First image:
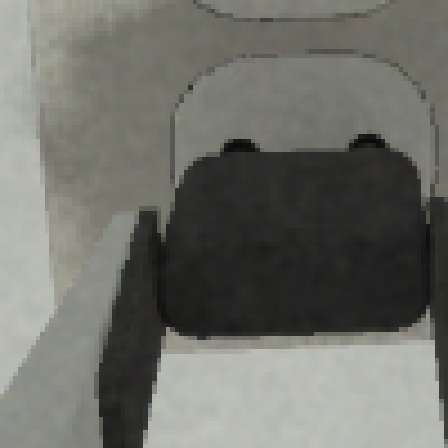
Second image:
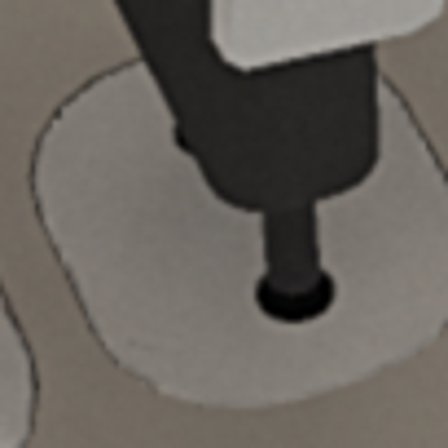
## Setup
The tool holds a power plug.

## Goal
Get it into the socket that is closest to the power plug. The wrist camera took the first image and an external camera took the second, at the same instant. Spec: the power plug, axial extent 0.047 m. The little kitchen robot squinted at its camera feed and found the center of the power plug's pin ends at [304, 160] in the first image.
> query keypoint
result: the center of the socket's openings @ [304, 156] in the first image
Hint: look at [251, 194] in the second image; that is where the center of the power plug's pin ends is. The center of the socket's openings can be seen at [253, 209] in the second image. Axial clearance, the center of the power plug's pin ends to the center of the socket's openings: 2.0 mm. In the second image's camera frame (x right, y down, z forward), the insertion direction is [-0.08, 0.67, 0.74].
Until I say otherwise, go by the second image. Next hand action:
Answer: It's lined up and straight, so guide it straight in.
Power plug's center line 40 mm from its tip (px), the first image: [296, 265]
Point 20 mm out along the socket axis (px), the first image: [301, 202]
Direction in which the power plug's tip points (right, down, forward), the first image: [-0.07, -0.28, 0.96]
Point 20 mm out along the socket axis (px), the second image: [237, 39]
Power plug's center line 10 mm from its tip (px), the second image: [243, 110]
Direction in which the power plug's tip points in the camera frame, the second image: [-0.08, 0.67, 0.74]
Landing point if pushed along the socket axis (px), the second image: [252, 210]
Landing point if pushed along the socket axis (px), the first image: [304, 156]
